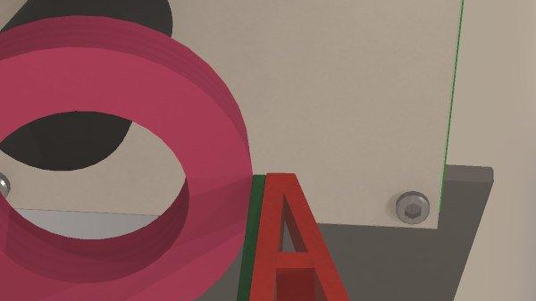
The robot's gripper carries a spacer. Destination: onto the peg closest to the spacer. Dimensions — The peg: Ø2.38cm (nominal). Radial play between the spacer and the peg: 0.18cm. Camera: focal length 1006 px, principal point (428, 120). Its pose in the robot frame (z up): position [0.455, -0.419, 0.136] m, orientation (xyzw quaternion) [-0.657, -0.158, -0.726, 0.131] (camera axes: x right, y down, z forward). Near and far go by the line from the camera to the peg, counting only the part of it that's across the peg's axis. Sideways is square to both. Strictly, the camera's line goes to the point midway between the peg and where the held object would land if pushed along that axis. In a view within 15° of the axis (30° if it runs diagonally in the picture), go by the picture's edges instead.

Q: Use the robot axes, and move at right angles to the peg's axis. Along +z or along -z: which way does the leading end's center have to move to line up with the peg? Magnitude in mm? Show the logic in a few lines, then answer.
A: Move right ≈ -9.2 mm, along [0.37, -0.31, 0.87]
Move farther from the camera ≈ -1.2 mm, along [0.67, -0.56, -0.49]
z: -9.2 × 0.87 + -1.2 × -0.49 = -7.4 mm
Final answer: -z, 7.4 mm

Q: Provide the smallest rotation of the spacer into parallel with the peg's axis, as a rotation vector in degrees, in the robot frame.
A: [7, -6, 0]

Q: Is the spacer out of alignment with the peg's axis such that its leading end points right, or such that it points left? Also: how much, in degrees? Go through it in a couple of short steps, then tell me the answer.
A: Leading end at (91, 160)
10 mm back along its center line: (86, 196)
If it were straight, that would be at (73, 195)
The difference has a component of 11.5 px right
At about 7.57 px/mm, that's 11.5 / 7.57 = 1.5 mm
Its back end leans asin(1.5 / 10) = 9° that way, so its leading end points left
Final answer: left, 9°

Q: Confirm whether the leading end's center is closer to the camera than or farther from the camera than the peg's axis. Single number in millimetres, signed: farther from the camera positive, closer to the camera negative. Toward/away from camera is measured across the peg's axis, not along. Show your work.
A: Leading end at (91, 160), peg at (50, 101)
Gap along the axis ≈ 7.5 mm
Pushed straight on, it lands at (103, 137)
Its miss has a component of 6.9 px farther from the camera
Scale that way ≈ 5.81 px/mm
Offset = 6.9 / 5.81 = 1.2 mm
Final answer: 1.2
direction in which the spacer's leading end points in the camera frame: [-0.22, -0.45, 0.86]
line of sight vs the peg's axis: 30°
